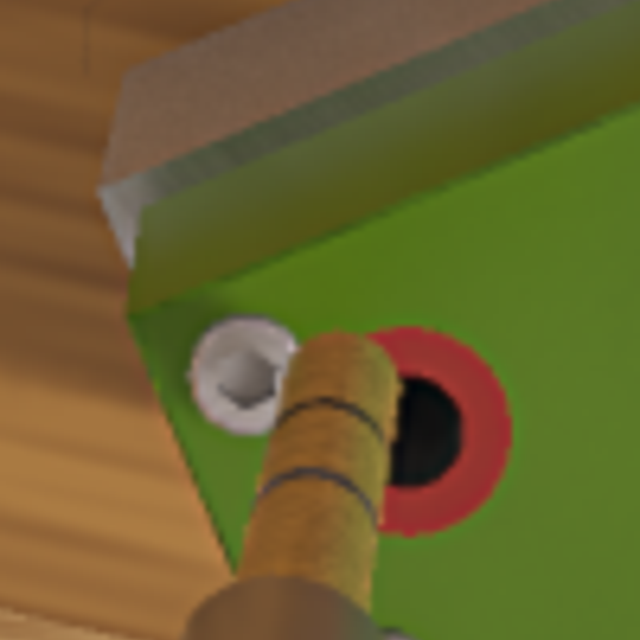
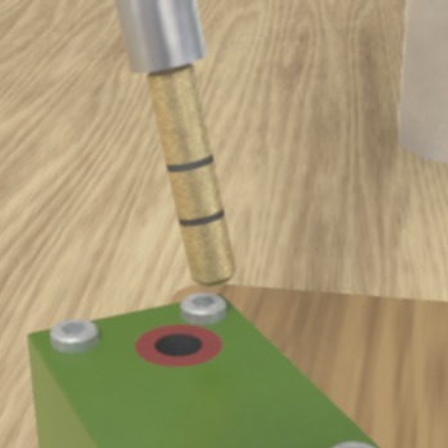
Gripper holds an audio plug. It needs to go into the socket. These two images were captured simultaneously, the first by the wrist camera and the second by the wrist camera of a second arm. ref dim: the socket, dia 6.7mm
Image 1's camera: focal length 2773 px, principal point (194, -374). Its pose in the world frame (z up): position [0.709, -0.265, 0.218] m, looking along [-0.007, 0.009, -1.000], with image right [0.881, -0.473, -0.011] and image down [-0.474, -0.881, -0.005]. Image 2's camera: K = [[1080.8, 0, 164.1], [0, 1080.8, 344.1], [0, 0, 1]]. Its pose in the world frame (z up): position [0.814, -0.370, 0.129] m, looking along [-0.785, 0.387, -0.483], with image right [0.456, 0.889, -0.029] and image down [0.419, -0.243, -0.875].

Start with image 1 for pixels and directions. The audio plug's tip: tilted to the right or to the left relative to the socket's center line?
Right

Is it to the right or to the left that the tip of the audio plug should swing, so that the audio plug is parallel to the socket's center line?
Left

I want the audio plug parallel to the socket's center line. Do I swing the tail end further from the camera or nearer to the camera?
Nearer

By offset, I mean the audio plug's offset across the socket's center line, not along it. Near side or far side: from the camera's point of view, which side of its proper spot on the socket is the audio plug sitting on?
Near side

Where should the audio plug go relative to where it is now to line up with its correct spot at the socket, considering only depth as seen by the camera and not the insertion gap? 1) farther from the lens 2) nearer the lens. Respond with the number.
1

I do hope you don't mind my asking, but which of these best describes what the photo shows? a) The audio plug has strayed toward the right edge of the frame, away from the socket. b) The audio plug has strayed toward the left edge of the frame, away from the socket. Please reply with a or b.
b

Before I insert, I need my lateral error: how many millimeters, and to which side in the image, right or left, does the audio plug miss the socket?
3.0 mm, left
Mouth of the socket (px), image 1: (407, 431)
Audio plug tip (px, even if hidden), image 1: (342, 377)
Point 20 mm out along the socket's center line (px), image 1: (433, 543)
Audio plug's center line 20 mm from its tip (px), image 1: (306, 563)
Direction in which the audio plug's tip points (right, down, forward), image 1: [0.14, -0.19, 0.97]
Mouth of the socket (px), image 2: (178, 345)
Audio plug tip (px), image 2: (215, 280)
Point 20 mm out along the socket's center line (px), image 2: (175, 210)
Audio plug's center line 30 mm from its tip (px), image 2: (168, 63)
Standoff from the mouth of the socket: 7.9 mm
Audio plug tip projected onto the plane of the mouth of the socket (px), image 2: (215, 330)
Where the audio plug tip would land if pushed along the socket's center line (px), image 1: (337, 341)
